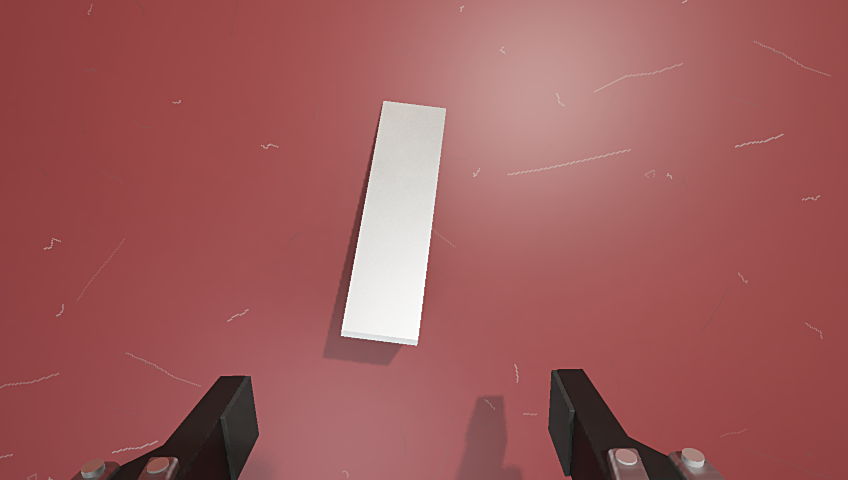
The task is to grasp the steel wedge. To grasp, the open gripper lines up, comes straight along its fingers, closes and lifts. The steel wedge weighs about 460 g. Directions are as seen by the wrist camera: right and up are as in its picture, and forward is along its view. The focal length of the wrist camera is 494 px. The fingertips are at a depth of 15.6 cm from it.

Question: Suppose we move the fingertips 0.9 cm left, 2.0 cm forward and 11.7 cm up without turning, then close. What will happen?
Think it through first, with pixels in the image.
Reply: Open fingertips: (249, 61) and (508, 53)
Their height above the table: 3.7 cm
Way in: clear.
Between the pads: nothing. They close 4.3 cm to the side of it.
Answer: The fingers miss it, and close on air.

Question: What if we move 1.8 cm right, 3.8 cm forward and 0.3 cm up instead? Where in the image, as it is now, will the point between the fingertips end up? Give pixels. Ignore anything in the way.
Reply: (451, 364)

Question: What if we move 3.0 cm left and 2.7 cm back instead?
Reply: (281, 436)

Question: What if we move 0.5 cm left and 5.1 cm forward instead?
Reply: (395, 362)

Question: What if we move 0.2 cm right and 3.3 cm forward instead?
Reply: (409, 374)
